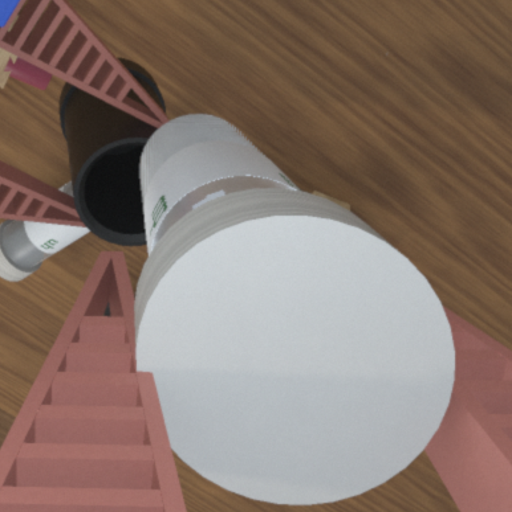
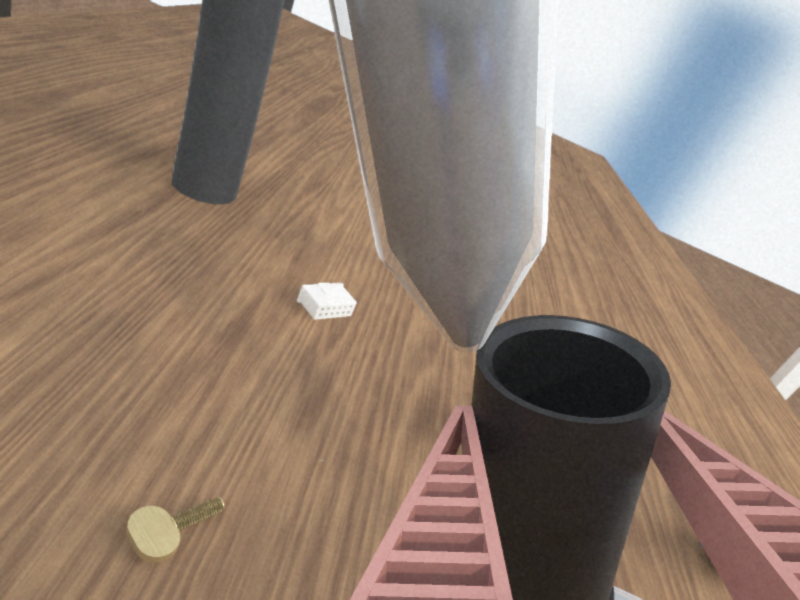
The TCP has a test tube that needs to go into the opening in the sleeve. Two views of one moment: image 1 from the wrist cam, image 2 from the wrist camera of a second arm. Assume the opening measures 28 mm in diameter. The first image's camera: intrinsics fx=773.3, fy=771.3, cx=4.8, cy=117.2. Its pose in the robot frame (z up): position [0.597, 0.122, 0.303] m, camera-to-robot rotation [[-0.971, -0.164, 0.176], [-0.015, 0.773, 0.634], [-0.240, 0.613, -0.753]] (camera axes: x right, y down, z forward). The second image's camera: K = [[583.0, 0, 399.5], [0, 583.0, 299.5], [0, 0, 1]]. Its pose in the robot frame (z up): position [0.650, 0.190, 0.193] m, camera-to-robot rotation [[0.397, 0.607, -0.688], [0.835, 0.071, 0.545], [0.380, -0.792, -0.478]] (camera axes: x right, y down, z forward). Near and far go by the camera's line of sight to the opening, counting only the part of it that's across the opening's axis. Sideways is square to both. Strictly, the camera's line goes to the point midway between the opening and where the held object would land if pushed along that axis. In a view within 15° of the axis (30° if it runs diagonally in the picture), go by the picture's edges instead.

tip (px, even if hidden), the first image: [188, 152]
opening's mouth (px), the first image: [134, 193]
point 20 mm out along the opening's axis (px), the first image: [144, 229]
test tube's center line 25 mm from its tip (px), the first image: [197, 170]
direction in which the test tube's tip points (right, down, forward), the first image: [0.15, -0.13, 0.98]
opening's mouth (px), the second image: [570, 361]
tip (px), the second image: [467, 339]
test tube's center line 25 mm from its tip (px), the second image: [459, 230]
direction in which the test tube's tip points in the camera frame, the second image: [0.13, 0.74, 0.66]
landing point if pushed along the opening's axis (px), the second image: [466, 343]
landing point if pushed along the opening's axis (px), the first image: [188, 150]
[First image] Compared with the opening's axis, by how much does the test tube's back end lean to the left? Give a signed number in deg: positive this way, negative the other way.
1.4
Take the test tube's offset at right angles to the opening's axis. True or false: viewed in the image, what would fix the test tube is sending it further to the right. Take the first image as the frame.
False
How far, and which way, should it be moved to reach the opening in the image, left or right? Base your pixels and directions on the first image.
18 mm left
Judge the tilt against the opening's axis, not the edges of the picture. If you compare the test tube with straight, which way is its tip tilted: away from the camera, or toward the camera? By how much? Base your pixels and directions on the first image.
Away from the camera, 15.2 degrees
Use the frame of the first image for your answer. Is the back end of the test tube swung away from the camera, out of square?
No
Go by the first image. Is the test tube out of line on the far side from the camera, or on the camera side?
On the camera side, 7 mm.
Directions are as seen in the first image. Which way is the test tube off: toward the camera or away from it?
Toward the camera, 7 mm.
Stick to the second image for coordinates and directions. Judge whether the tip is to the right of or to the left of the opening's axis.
left
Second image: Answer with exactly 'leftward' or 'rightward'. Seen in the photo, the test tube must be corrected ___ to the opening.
rightward
